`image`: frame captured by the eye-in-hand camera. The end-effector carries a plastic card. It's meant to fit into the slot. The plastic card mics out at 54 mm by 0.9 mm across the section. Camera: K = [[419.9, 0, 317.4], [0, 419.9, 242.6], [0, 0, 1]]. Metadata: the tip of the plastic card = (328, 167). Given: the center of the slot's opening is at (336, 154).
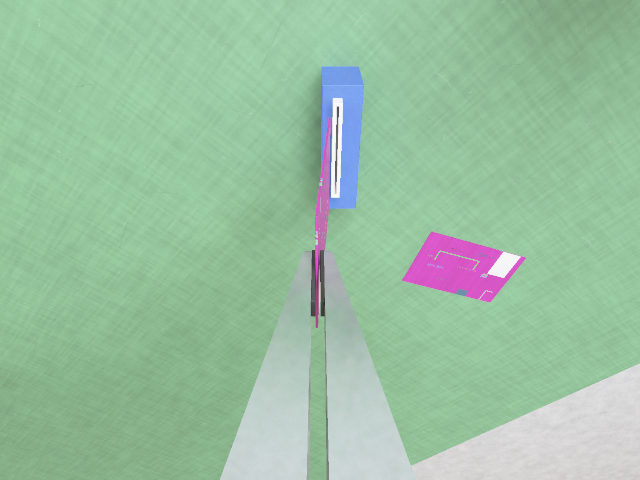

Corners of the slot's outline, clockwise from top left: (336, 108), (339, 108), (336, 193), (334, 193)
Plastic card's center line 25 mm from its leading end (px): (326, 192)
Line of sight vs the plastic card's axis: 28°
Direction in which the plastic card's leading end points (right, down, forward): [0.07, -0.61, 0.79]
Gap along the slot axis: 22.2 mm
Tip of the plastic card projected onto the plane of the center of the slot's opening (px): (327, 149)
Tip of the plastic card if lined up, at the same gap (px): (338, 172)
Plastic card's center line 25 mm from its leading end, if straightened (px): (329, 192)

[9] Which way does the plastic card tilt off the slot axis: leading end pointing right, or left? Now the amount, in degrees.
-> 4° right

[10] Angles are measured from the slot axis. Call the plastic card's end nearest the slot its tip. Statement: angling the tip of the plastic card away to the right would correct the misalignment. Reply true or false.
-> false

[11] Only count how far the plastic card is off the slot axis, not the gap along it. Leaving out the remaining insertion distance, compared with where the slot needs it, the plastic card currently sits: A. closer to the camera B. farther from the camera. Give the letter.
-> A

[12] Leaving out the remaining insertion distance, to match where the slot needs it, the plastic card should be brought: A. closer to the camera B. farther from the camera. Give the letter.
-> B

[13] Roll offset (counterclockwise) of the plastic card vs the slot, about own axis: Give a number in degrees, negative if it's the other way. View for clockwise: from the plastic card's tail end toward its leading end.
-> 0
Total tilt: 4°
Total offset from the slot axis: 5.7 mm
